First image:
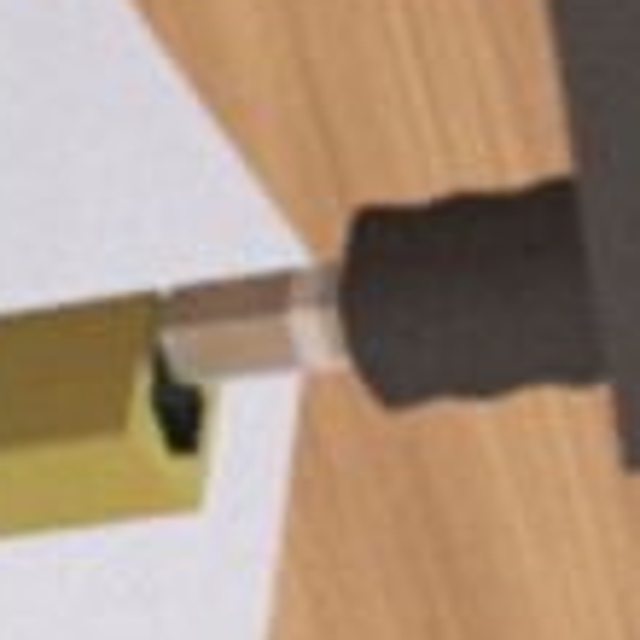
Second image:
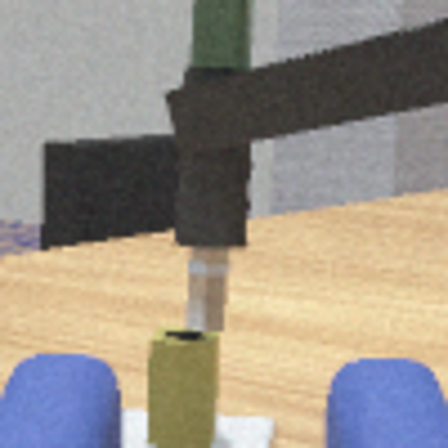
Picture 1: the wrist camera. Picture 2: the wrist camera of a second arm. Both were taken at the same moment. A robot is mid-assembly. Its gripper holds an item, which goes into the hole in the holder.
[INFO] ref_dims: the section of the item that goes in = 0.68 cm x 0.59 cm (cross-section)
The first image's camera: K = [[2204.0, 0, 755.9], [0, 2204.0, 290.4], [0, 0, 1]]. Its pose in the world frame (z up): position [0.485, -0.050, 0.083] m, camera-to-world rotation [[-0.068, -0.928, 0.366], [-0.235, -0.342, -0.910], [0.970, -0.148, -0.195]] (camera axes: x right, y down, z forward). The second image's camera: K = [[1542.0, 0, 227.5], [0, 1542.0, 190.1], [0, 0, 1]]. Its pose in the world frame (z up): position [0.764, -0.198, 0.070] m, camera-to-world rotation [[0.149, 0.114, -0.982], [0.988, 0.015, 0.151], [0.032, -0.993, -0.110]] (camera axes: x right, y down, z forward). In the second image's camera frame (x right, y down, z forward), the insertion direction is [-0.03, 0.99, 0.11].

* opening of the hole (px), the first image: (178, 400)
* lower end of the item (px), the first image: (185, 336)
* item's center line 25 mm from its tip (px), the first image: (571, 281)
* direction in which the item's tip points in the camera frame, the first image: [-0.96, 0.13, 0.23]
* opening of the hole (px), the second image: (185, 335)
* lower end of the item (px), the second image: (206, 327)
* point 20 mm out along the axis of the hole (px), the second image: (189, 207)
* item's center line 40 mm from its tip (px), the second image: (220, 67)
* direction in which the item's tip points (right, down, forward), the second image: [-0.06, 1.00, 0.08]
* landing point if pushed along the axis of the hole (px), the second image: (205, 339)
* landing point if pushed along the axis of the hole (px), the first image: (158, 340)
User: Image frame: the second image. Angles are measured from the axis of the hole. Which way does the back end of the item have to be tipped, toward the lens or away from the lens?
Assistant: Toward the lens
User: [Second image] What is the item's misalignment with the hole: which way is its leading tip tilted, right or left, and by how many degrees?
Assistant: Left, 2 degrees
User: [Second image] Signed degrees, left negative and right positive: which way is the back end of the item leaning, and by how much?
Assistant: +2°
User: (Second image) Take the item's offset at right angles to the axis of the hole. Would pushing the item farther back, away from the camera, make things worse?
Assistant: No
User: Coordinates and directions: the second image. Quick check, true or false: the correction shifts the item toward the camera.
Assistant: False
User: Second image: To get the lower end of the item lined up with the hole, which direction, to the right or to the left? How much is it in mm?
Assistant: left, 3.1 mm
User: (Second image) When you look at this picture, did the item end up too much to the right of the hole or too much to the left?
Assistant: right
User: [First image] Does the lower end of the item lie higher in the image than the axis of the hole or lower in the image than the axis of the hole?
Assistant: higher
